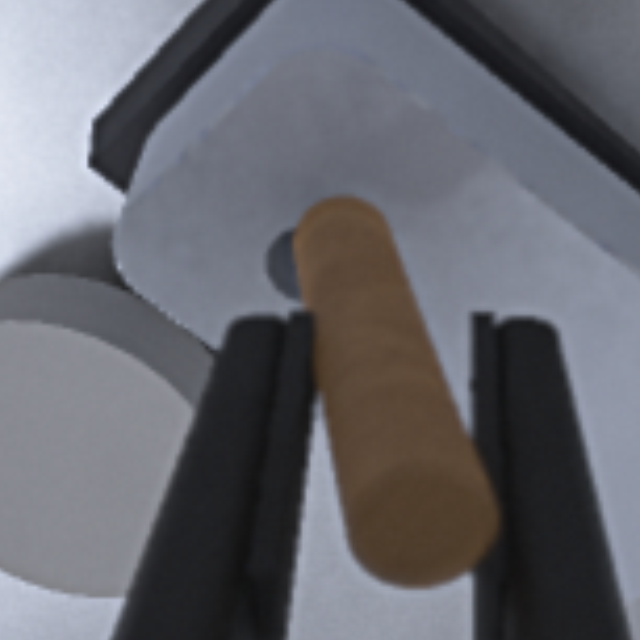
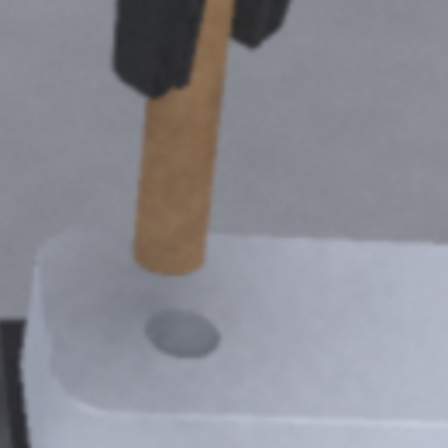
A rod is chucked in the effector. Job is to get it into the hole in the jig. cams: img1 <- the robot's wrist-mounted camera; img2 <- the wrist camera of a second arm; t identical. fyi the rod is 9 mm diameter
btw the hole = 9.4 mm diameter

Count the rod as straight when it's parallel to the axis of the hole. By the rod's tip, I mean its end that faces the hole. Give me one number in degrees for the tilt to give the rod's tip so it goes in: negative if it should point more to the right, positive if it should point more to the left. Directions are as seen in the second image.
+6°

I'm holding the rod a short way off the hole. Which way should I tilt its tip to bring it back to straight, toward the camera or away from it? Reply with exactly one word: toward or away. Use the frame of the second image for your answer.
away

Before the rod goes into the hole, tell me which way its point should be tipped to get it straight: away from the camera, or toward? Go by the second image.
Away

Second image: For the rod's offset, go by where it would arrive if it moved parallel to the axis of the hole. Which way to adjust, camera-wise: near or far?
Near.

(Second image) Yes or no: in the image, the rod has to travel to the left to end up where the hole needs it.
No
